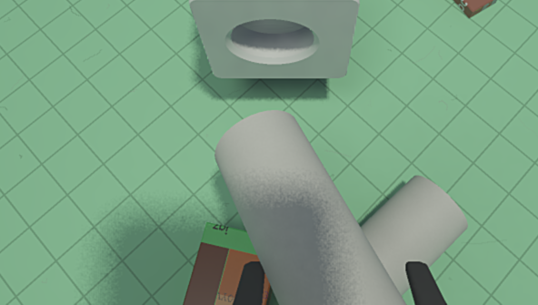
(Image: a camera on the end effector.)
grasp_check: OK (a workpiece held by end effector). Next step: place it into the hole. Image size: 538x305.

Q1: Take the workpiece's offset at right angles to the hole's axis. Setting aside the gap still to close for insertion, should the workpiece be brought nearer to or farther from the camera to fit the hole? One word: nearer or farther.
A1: farther

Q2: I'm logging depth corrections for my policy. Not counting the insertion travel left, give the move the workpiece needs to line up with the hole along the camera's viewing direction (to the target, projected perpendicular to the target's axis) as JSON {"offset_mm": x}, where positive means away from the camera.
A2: {"offset_mm": 1.7}

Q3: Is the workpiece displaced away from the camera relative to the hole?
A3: No

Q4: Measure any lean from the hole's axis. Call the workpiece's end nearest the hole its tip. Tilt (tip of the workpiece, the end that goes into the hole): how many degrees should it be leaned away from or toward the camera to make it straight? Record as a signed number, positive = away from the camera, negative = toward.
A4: -20.2°

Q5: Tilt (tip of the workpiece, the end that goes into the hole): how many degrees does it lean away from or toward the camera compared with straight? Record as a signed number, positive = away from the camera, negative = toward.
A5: 20.2°

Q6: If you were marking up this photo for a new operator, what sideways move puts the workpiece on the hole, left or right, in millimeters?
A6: Right, 4.4 mm

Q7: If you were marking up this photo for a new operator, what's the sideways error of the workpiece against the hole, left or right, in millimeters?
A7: Left, 4.4 mm

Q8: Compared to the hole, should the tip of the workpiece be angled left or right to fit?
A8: Right.

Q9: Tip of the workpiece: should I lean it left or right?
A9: Right.

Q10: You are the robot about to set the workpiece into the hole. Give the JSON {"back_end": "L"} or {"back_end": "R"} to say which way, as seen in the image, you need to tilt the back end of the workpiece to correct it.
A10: {"back_end": "L"}
